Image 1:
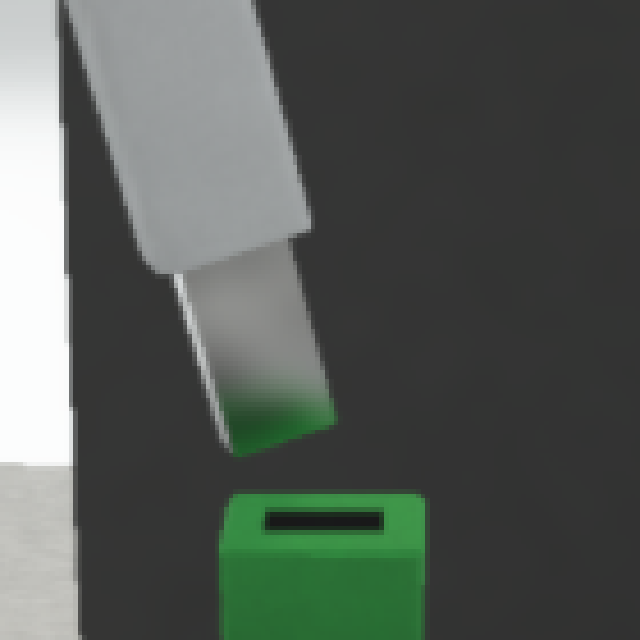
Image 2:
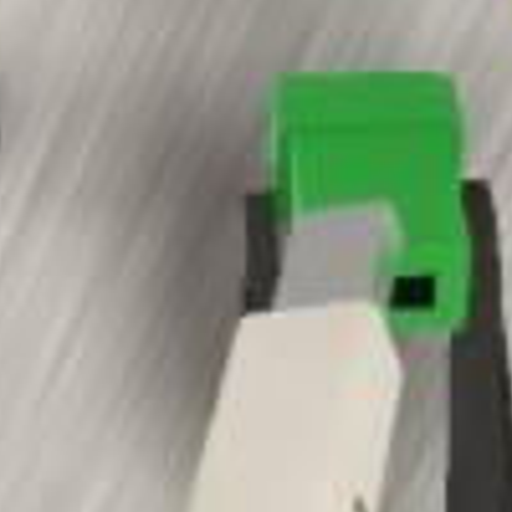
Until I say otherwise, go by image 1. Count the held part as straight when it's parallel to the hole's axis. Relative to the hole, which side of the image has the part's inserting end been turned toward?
Right
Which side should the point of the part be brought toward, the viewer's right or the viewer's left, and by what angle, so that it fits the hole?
The viewer's left, 13°
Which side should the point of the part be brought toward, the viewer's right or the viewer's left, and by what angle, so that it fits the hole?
The viewer's left, 13°
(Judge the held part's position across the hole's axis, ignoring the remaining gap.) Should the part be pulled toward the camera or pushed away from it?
pulled
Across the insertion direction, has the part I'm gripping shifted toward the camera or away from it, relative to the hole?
It has shifted away from the camera.
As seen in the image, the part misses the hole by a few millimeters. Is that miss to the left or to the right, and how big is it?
To the left, 3.0 mm
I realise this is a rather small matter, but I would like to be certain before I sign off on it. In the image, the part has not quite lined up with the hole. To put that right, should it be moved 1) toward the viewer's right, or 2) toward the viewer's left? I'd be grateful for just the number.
1
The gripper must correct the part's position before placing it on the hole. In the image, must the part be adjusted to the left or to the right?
To the right
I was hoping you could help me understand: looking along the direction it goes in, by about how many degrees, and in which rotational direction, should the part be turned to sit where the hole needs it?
20° clockwise
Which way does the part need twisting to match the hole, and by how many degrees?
Clockwise, 20°
